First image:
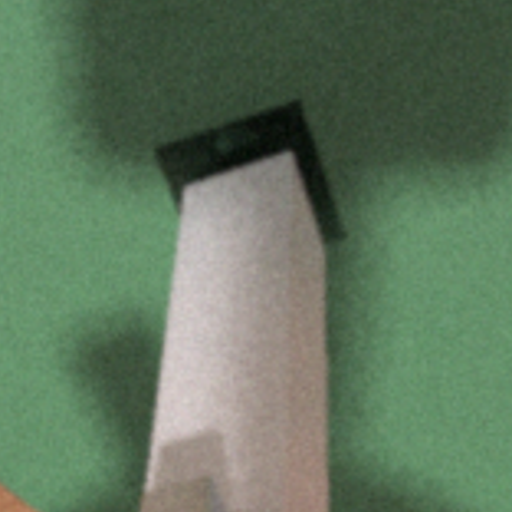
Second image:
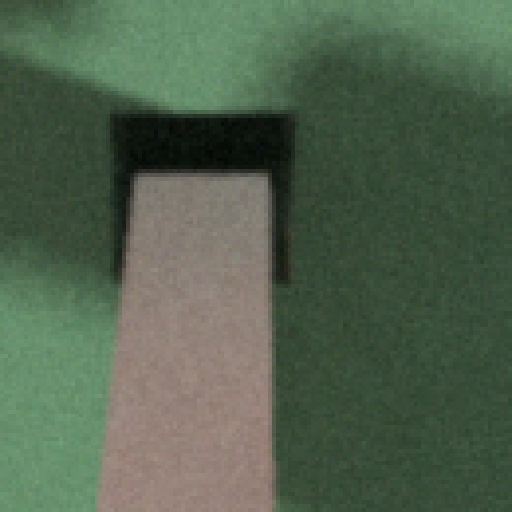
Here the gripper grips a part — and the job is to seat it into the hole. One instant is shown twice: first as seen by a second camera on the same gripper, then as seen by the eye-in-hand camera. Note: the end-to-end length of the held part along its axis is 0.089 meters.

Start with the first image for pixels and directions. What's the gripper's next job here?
It's lined up and straight, so push it straight in.
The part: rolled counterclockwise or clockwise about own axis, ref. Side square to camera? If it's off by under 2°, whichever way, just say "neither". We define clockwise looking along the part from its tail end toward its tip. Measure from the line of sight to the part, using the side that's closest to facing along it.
Counterclockwise
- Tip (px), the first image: (255, 218)
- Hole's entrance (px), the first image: (250, 193)
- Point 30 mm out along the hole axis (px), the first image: (241, 307)
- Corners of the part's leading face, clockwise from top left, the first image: (185, 186), (291, 150), (324, 249), (222, 281)
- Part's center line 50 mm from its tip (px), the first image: (243, 438)
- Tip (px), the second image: (200, 237)
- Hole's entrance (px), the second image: (202, 200)
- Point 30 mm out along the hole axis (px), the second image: (198, 325)
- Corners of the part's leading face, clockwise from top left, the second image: (135, 174), (268, 175), (263, 297), (136, 296)
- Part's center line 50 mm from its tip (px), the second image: (189, 482)
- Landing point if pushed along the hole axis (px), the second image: (201, 208)
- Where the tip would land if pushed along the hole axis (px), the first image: (257, 192)
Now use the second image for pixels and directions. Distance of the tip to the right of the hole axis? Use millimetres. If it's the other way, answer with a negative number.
0.0
